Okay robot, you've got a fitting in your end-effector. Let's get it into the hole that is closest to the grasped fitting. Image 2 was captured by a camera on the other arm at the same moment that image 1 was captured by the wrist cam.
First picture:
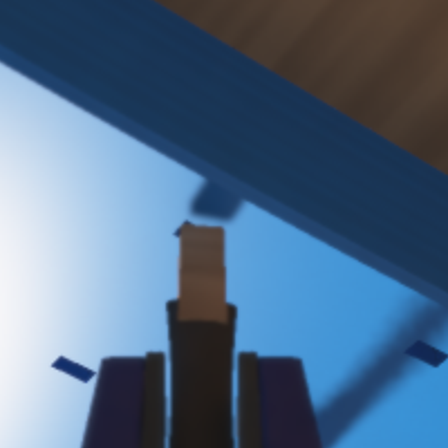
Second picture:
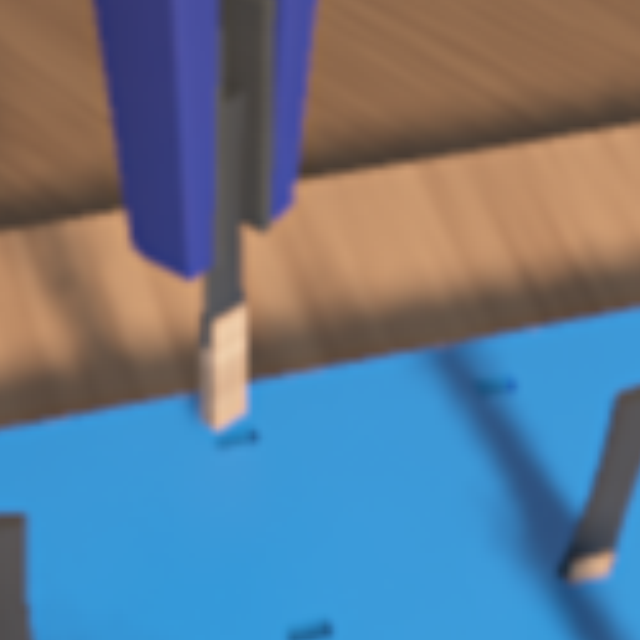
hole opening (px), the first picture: (199, 237)
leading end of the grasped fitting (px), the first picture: (201, 233)
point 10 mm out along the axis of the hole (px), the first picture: (191, 310)
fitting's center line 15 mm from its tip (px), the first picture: (201, 334)
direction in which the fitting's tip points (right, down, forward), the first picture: [0.00, -0.41, 0.91]
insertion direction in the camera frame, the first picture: [0.07, -0.51, 0.86]
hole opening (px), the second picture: (234, 436)
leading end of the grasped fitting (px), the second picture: (223, 417)
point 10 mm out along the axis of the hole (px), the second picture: (238, 371)
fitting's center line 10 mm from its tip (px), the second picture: (223, 343)
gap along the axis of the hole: 1.3 mm
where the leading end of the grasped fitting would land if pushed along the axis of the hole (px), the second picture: (223, 425)
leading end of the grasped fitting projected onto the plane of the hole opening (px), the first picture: (202, 224)
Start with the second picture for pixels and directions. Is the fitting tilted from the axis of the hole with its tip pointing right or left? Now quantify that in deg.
3° right
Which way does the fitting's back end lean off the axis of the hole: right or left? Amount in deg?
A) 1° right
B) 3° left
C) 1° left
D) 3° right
B
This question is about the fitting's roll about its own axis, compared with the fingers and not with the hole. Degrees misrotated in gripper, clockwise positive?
+6°
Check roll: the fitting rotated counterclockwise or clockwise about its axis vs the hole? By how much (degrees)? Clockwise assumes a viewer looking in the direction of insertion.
28° counterclockwise
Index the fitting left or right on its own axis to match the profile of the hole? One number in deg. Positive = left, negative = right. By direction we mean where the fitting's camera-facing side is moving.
+28
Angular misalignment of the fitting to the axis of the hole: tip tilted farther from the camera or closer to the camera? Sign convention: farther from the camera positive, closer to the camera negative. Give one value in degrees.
-7
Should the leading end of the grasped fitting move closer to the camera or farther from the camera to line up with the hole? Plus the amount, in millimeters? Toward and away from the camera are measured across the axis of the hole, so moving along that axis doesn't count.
1.4 mm closer
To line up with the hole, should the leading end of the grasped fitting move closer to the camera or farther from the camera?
closer
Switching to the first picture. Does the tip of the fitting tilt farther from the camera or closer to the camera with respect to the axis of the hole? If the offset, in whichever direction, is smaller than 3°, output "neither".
farther
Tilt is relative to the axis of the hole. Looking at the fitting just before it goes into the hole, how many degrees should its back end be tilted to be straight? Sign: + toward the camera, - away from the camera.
-7°
